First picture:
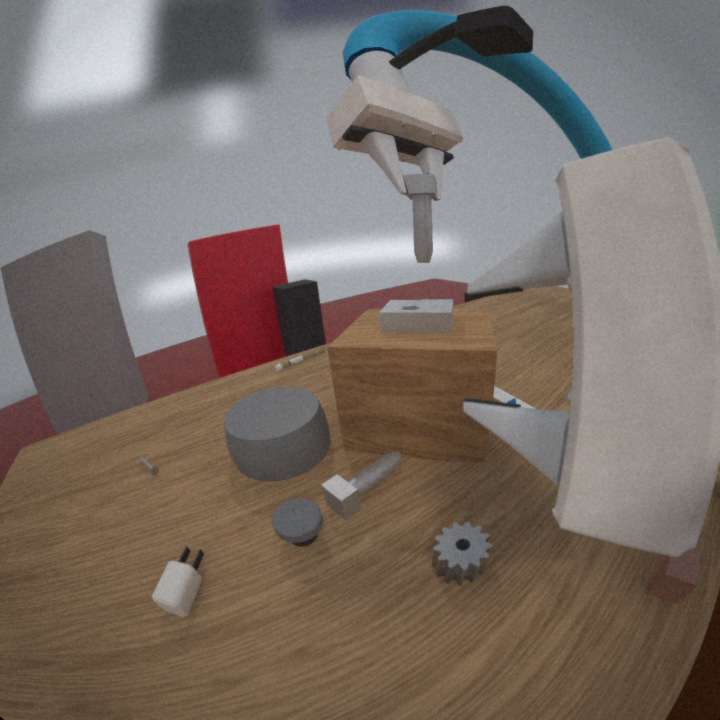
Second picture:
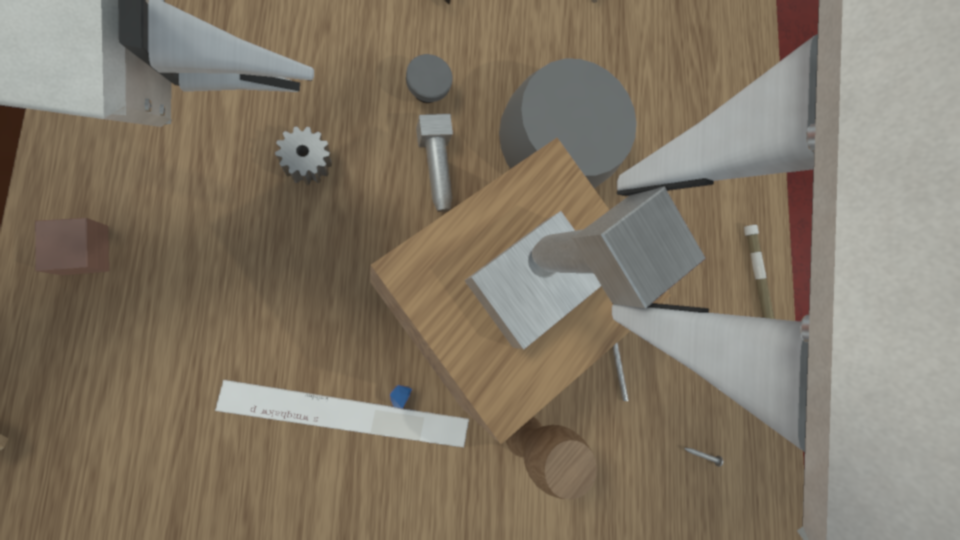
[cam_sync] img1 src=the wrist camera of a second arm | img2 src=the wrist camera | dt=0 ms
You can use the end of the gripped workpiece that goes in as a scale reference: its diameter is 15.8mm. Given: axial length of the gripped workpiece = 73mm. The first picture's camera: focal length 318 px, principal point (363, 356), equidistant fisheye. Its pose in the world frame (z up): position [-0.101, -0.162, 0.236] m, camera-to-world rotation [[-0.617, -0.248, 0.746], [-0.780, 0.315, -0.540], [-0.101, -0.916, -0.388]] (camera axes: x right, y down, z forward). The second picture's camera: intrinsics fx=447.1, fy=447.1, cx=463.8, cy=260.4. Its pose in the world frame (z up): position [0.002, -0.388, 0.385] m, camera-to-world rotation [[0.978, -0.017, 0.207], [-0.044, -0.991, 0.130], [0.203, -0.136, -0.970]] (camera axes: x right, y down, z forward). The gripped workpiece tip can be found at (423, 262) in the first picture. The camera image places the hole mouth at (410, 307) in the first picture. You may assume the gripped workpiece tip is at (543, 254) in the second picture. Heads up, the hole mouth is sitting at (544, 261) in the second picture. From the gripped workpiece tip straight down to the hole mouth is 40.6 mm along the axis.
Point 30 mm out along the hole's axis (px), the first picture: (408, 274)
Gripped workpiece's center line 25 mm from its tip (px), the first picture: (423, 233)
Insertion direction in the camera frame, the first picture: [0.10, 0.92, 0.39]
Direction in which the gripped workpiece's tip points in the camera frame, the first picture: [0.03, 0.96, 0.28]
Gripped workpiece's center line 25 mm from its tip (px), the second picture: (571, 252)
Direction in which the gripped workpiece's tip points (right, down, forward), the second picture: [-0.25, 0.01, 0.97]
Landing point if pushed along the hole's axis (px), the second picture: (514, 265)
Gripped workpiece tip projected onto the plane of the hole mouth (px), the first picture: (426, 309)
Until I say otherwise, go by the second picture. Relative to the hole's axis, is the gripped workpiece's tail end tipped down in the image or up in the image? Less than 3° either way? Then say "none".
Down
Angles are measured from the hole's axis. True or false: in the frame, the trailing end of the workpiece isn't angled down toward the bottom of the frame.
False
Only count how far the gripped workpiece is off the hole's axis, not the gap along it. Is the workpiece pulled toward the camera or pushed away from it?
pulled
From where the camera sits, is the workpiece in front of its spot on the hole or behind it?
in front
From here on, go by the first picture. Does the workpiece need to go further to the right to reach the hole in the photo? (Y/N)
N
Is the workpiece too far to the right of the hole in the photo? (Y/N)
Y
